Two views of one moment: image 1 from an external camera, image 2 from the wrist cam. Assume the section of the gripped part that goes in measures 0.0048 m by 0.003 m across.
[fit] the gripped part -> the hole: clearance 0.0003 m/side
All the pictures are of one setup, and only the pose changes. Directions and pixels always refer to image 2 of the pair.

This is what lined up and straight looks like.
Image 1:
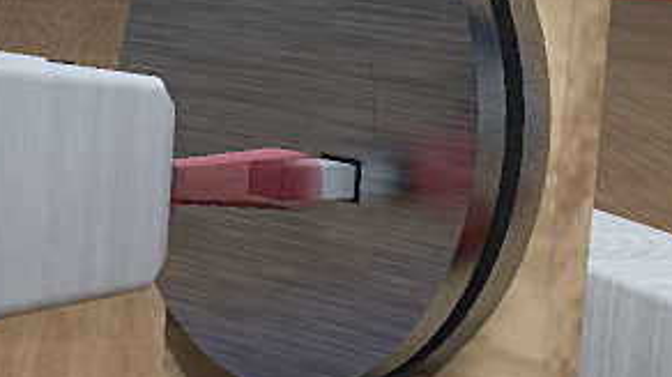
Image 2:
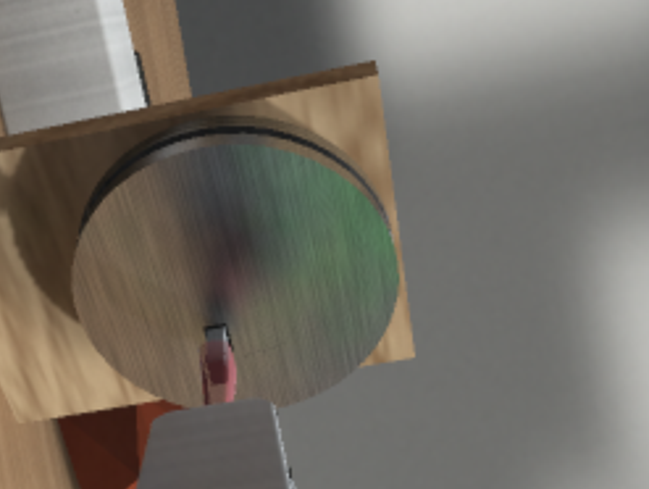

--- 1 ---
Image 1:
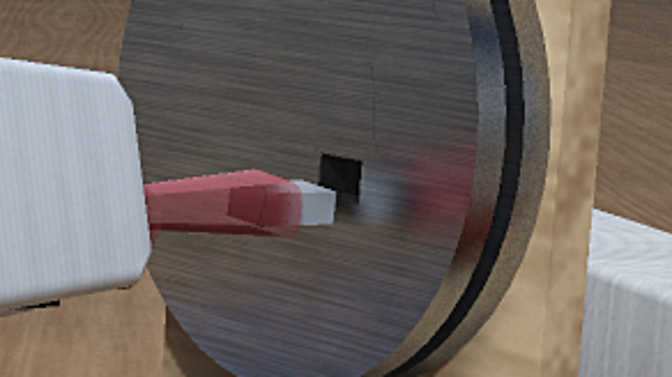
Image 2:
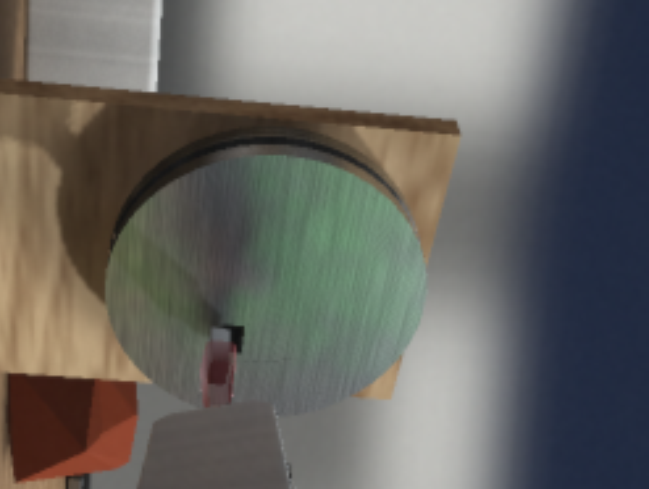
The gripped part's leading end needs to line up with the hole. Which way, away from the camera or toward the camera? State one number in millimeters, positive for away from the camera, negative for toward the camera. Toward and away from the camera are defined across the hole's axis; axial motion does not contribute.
1.1
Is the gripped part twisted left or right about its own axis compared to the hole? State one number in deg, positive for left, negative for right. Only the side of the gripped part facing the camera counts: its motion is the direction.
-5
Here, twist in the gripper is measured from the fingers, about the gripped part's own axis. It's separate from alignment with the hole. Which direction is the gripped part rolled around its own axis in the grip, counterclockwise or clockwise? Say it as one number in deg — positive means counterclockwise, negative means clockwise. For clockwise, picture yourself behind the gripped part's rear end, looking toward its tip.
-23
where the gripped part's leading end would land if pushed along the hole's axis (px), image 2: (218, 333)
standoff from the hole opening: 1.5 mm
